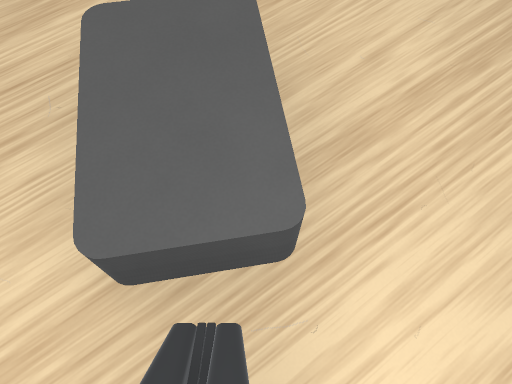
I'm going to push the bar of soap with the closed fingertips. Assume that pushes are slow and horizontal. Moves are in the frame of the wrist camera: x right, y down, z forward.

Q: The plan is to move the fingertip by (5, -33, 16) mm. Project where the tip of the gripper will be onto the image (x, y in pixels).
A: (236, 199)

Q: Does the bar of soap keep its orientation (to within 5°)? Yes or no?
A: No
